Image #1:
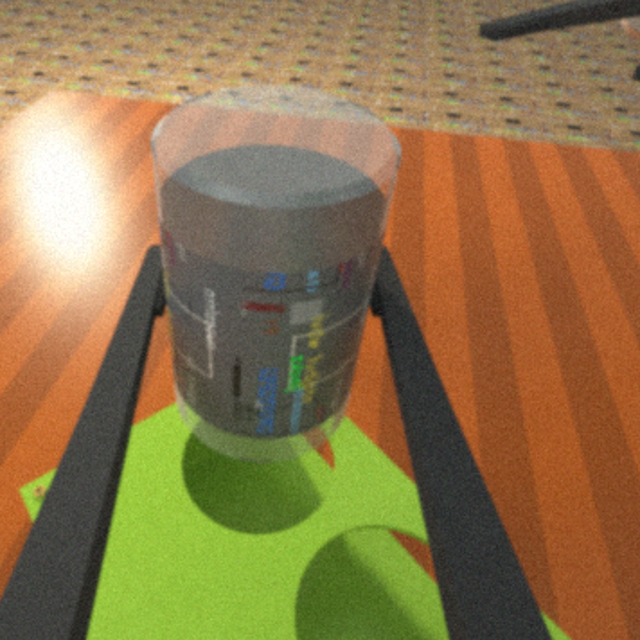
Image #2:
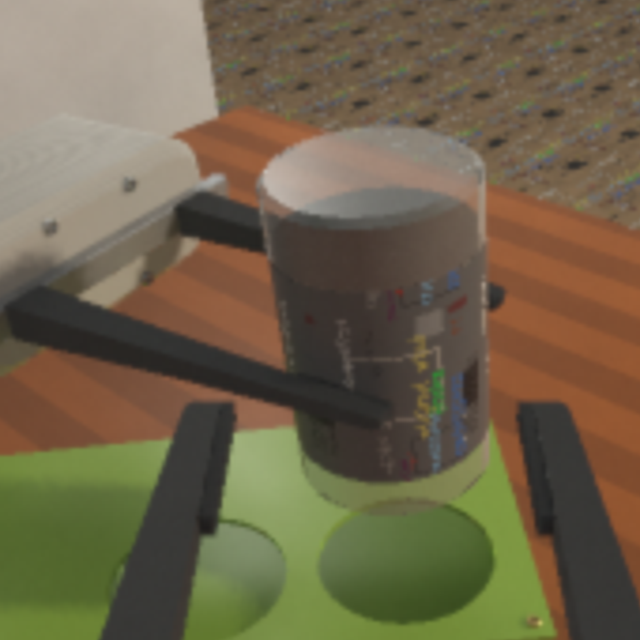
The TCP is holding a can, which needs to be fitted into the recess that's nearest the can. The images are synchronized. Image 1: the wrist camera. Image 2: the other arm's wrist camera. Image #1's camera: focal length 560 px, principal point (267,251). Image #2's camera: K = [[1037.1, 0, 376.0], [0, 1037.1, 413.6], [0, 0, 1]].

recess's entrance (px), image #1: (258,457)
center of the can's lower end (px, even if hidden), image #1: (262,387)
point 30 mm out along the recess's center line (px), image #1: (259,407)
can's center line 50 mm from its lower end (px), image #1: (269,269)
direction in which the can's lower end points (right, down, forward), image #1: [-0.04, 0.78, 0.62]
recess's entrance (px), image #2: (405,556)
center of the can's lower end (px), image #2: (395,455)
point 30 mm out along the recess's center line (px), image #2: (402,485)
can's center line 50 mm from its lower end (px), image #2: (382,311)
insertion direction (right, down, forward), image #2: [0.06, 0.80, 0.60]
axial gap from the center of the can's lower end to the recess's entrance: 41.8 mm
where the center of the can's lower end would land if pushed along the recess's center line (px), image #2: (401,557)
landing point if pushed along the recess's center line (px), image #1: (261,459)
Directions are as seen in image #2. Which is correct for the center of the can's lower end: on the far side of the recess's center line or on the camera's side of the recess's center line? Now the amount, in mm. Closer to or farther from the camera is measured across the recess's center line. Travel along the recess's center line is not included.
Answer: camera's side, 0.3 mm
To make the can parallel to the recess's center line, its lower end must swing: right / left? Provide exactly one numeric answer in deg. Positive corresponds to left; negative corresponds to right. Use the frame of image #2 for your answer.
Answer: +1
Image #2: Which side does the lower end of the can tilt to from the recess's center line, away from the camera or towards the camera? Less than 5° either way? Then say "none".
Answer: none
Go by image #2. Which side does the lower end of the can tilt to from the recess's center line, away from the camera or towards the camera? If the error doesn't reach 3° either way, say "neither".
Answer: neither
